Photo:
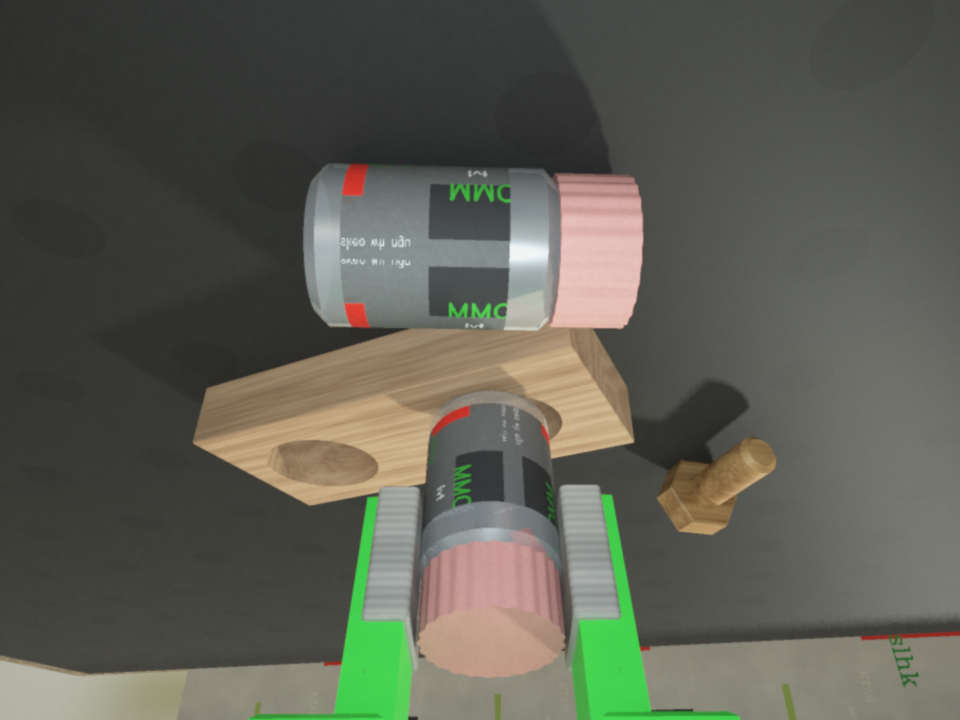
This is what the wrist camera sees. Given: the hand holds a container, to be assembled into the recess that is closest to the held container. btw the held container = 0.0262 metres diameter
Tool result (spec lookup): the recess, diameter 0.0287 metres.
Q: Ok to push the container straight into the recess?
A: No. Tilt the container's tail end 16° away from the viewer, pivoting on its leading end. Move the container 0.0027 m to the right and 0.0054 m away from the viewer. Then push it straight in.

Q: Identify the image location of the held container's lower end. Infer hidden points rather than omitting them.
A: (488, 427)

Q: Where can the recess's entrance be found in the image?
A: (500, 425)

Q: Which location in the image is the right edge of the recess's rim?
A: (562, 425)

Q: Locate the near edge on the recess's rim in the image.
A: (500, 394)

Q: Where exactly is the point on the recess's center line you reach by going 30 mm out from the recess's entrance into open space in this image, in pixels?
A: (502, 553)

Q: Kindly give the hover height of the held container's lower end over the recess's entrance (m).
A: 0.0032 m

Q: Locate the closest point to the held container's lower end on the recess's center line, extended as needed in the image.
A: (500, 437)

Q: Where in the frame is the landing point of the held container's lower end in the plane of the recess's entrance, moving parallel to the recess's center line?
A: (488, 414)

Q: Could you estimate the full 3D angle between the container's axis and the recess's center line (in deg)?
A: 16°
